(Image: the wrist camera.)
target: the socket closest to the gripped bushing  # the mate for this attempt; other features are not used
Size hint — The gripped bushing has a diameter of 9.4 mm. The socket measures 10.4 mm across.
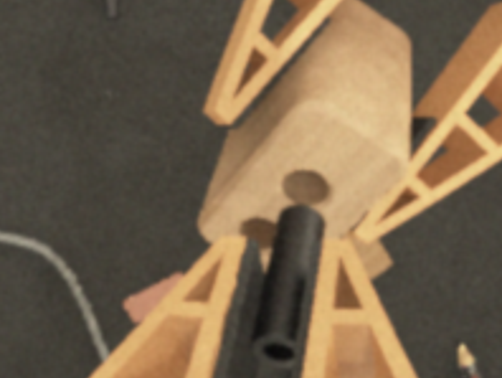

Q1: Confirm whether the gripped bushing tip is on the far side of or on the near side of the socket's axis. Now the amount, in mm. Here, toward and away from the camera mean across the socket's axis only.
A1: Near side, 5 mm
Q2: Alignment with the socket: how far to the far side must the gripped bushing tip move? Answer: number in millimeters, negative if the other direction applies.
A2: +5
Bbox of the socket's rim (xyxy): [281, 172, 329, 208]
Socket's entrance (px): (304, 191)
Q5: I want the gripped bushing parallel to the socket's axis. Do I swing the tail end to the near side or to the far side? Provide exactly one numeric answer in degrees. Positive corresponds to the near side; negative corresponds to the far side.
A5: 0
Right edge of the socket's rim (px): (328, 195)
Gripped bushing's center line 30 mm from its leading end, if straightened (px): (279, 344)
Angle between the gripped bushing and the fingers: 0 deg
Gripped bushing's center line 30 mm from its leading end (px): (279, 344)
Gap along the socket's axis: 15 mm
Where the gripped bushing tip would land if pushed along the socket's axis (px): (310, 173)
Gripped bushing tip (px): (301, 222)
